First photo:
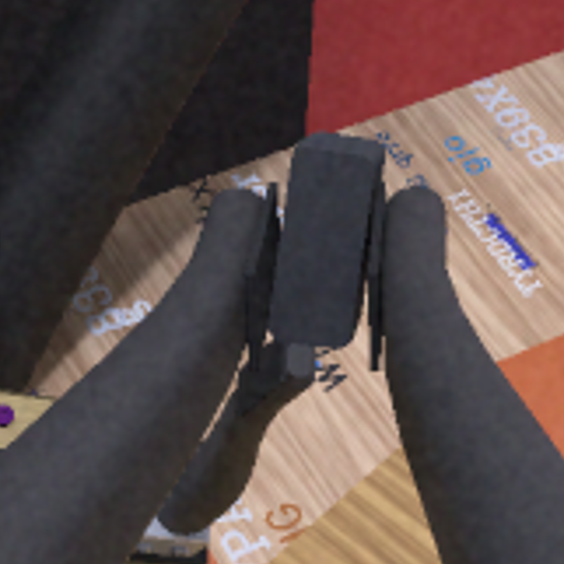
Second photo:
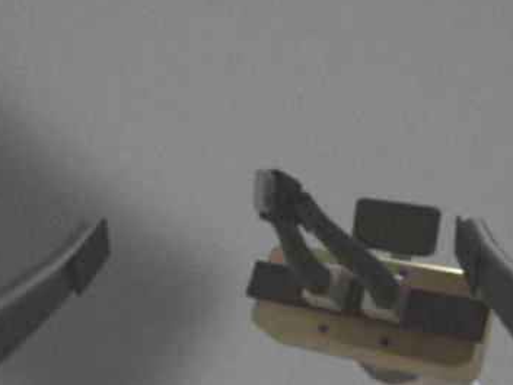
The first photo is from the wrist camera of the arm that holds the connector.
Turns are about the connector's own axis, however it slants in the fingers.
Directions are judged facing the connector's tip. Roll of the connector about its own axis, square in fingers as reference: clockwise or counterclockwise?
counterclockwise
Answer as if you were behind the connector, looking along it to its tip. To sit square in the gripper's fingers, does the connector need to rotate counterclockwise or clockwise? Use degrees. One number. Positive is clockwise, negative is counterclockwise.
-8.9
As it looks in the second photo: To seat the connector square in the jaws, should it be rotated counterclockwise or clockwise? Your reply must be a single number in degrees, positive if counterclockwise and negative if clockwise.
-8.9
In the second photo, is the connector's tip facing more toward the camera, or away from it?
toward
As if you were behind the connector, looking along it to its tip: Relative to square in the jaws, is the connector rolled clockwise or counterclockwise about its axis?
clockwise
